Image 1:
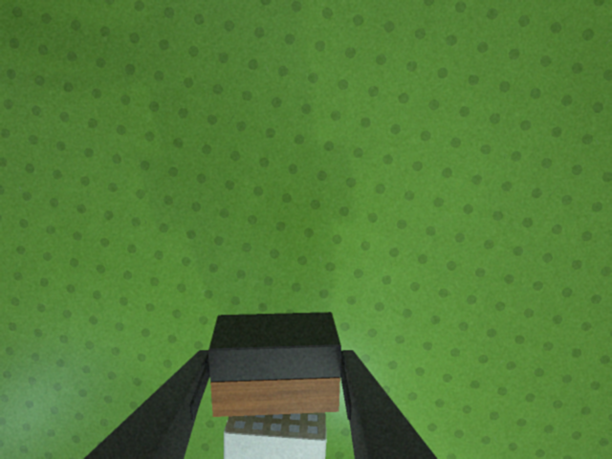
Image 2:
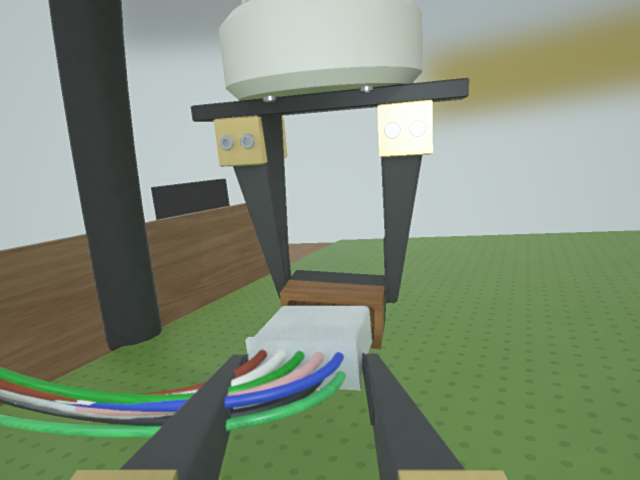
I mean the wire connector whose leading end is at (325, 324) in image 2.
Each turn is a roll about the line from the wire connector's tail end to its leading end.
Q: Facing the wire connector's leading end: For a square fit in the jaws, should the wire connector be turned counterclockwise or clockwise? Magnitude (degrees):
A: counterclockwise, 5.1°

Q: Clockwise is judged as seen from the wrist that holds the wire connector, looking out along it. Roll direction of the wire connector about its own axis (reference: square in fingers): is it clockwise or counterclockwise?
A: counterclockwise

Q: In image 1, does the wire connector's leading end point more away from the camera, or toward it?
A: toward

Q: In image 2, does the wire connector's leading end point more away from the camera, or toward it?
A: away

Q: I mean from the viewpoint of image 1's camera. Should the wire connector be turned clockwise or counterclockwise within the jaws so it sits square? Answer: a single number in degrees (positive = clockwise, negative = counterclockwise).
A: -5.1
